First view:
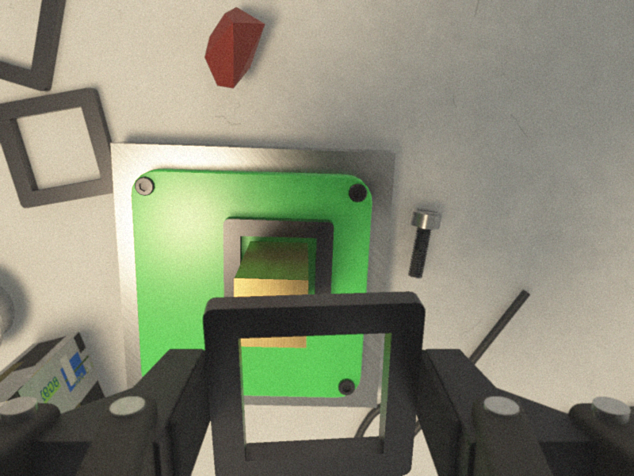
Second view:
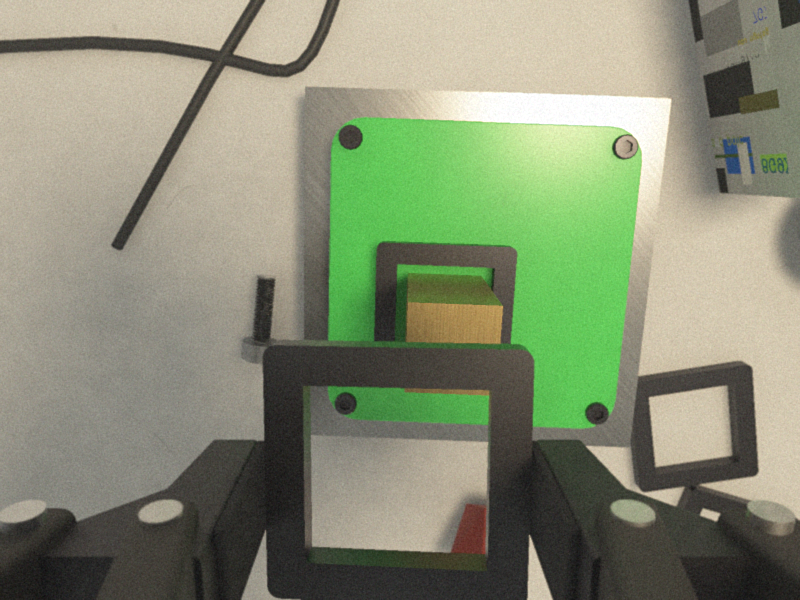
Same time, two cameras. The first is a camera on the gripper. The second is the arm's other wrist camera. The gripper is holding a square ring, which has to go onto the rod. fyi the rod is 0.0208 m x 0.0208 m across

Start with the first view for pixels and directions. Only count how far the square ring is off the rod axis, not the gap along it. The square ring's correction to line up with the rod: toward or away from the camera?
Away
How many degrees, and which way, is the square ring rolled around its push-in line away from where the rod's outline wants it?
2° counterclockwise.
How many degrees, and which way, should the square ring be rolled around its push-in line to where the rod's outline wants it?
2° clockwise.
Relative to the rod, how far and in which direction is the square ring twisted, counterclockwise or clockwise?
It's twisted 2° counterclockwise.
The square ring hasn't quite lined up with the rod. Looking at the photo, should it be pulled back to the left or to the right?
It should be pulled back to the left.
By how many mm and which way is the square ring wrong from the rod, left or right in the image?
11.0 mm right
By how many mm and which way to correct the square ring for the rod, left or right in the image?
11.0 mm left
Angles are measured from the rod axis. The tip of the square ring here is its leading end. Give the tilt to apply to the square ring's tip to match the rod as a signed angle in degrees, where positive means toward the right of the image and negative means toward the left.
+4°
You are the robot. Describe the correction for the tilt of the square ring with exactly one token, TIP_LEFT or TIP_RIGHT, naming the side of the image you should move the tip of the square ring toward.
TIP_RIGHT
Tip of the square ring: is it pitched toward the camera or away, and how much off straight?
Toward, 5°
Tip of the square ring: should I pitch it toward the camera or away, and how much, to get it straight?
Away, 5°
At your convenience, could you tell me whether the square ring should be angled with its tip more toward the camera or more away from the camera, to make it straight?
Away
